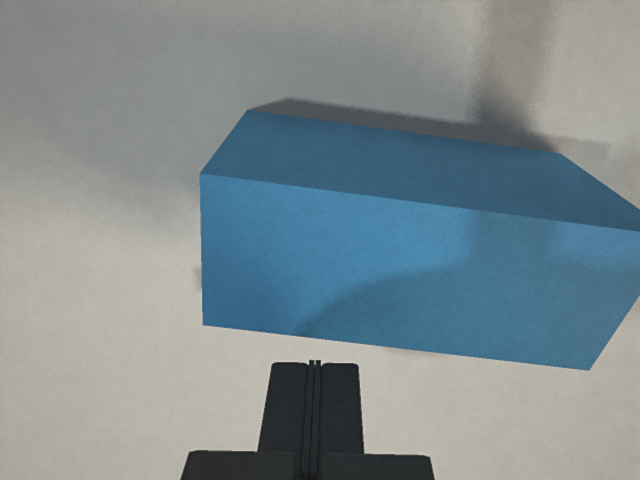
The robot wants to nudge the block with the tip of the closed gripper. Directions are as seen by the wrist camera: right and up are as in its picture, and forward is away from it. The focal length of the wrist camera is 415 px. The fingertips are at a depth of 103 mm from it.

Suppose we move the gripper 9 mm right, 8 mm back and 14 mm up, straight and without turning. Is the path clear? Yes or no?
No
